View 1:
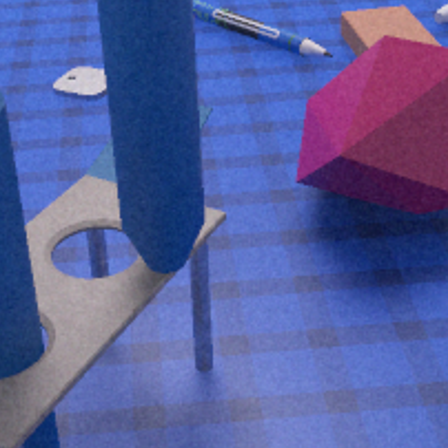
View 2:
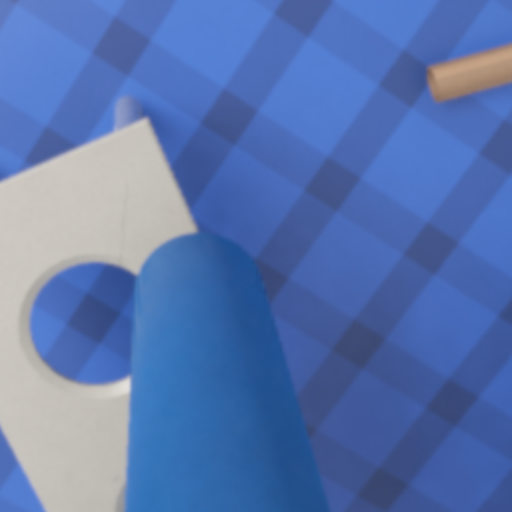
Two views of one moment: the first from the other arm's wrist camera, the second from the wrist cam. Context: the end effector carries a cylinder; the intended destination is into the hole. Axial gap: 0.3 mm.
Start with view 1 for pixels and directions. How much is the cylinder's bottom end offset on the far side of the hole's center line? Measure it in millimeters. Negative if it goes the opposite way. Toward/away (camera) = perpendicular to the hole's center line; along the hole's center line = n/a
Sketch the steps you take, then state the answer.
View 1: tip at [166, 261], hole at [95, 247]
View 2: tip at [196, 270], hole at [96, 327]
Let g be the gap along the axis, d the offset away from view 1's camera, and s the offset to the right in view 1
s ≈ 16.4 mm
In view 1 it looks -5.2 mm out along the axis: 0.82 g + 0.58 d - 0.02 s = -5.2
In view 2 it looks 15.2 mm across the axis (right is positive): -0.89 d + 0.45 s = 15.2
Solving: g = 0.3 mm, d = -8.8 mm
=> -8.8

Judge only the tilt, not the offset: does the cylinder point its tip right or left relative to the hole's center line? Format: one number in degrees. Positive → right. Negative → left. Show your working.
Tip at [166, 261]
50 mm back along its center line: [150, 66]
If it were straight, that would be at [152, 68]
The difference has a component of 1.9 px left
At about 4.79 px/mm, that's 1.9 / 4.79 = 0.4 mm
Its tail end leans asin(0.4 / 50) = 0° that way
=> 0

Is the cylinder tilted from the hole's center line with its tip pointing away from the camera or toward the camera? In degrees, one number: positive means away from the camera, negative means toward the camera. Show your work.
Tip at [166, 261]
50 mm back along its center line: [150, 66]
If it were straight, that would be at [152, 68]
The difference has a component of 2.4 px away from the camera
At about 2.05 px/mm, that's 2.4 / 2.05 = 1.2 mm
Its tail end leans asin(1.2 / 50) = 1° that way, so its tip points toward the camera
=> -1

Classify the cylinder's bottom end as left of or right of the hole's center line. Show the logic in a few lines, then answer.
Tip at [166, 261], hole at [95, 247]
Gap along the axis ≈ 0.3 mm
Pushed straight in, it lands at [166, 262]
Its miss has a component of 69.5 px right
Scale that way ≈ 4.23 px/mm
Offset = 69.5 / 4.23 = 16.4 mm
=> Right
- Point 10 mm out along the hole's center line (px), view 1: [91, 213]
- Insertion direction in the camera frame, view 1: [0.05, 0.86, 0.51]
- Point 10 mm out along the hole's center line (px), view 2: [94, 351]
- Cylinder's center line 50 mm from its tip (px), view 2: [212, 404]
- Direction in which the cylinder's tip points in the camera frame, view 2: [-0.01, -0.31, 0.95]
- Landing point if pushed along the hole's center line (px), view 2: [196, 270]
